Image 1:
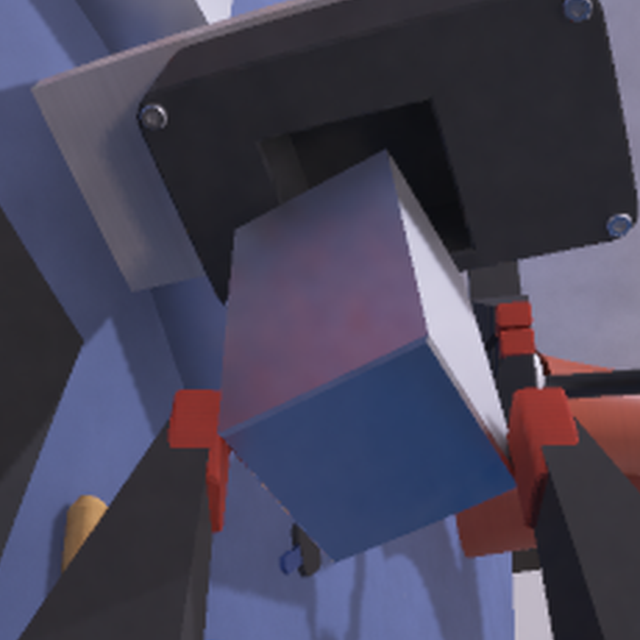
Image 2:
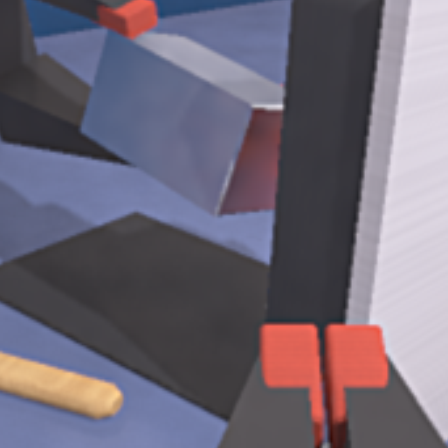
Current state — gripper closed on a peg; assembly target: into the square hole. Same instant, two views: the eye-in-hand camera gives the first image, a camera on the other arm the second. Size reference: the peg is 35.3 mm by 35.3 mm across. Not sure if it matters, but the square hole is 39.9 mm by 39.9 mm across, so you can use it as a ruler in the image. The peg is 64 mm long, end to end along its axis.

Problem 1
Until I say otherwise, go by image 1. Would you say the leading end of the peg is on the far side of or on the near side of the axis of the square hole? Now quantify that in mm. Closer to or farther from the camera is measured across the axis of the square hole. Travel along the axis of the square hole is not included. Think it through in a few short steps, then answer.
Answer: Image 1: leading end at (351, 252), square hole at (368, 197)
Image 2: leading end at (270, 161), square hole at (332, 178)
Let g be the gap along the axis, d the offset away from image 1's camera, and s the offset to the right in image 1
s ≈ -2.0 mm
In image 1 it looks 12.0 mm out along the axis: 0.5 g + 0.87 d + 0.01 s = 12.0
In image 2 it looks 19.3 mm out along the axis: 0.84 g + 0.36 d + 0.41 s = 19.3
Solving: g = 23.9 mm, d = 0.1 mm
=> far side, 0.1 mm

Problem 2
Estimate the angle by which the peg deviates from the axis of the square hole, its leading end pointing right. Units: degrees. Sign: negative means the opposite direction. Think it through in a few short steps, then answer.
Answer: Leading end at (351, 252)
50 mm back along its center line: (369, 406)
If it were straight, that would be at (326, 416)
The difference has a component of 41.4 px right
At about 6.02 px/mm, that's 41.4 / 6.02 = 6.9 mm
Its tail end leans asin(6.9 / 50) = 8° that way, so its leading end points left
=> -8

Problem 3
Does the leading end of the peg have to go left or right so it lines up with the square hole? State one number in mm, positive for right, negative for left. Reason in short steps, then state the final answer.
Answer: Leading end at (351, 252), square hole at (368, 197)
Gap along the axis ≈ 23.9 mm
Pushed straight in, it lands at (360, 196)
Its miss has a component of 8.5 px left
Scale that way ≈ 4.32 px/mm
Offset = 8.5 / 4.32 = 2.0 mm
=> +2.0

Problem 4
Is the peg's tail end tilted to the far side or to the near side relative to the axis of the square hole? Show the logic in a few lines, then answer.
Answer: Leading end at (351, 252)
50 mm back along its center line: (369, 406)
If it were straight, that would be at (326, 416)
The difference has a component of 13.5 px to the near side
At about 4.38 px/mm, that's 13.5 / 4.38 = 3.1 mm
Its tail end leans asin(3.1 / 50) = 4° that way, so its leading end points to the far side
=> near side

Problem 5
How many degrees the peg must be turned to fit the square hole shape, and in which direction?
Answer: 12° clockwise

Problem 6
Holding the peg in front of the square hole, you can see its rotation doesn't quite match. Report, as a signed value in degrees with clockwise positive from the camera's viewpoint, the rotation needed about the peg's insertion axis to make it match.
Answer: +12 degrees

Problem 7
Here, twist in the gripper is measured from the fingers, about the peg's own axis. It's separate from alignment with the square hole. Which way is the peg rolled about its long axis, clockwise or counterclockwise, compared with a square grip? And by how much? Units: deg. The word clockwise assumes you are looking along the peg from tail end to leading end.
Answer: counterclockwise, 30°

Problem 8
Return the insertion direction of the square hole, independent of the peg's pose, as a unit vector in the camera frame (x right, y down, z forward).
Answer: [0.12, -0.58, 0.81]

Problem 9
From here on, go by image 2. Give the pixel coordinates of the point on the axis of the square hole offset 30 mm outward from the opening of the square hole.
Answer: (254, 150)

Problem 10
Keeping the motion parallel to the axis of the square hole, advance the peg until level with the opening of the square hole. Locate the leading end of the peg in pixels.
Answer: (333, 184)
